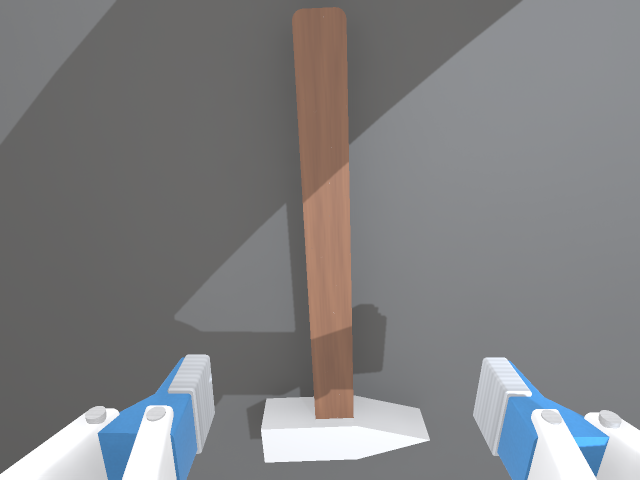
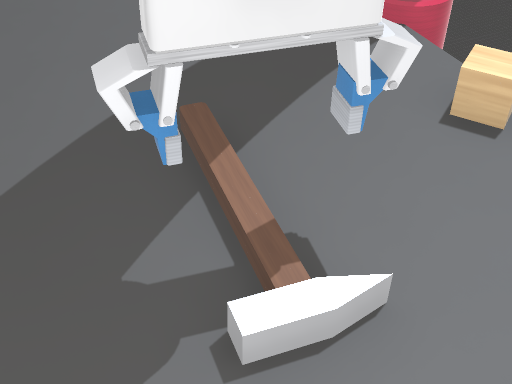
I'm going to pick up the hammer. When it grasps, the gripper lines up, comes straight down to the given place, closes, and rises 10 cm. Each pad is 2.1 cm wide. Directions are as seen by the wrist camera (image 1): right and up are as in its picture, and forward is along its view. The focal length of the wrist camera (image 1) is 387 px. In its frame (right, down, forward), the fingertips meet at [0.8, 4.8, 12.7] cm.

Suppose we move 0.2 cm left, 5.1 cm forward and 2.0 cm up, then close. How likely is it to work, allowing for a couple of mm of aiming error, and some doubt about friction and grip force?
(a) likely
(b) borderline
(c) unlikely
a

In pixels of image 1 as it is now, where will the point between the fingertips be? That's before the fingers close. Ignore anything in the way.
[334, 300]

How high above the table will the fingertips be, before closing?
1.2 cm

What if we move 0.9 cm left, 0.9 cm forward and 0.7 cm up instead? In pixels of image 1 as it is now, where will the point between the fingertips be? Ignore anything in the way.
[316, 356]

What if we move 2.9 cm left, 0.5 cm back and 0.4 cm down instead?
[252, 406]

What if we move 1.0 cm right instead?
[377, 386]

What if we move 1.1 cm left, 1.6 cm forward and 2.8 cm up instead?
[312, 294]

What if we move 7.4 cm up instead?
[345, 162]

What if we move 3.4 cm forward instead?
[339, 355]

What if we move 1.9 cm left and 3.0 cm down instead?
[288, 477]
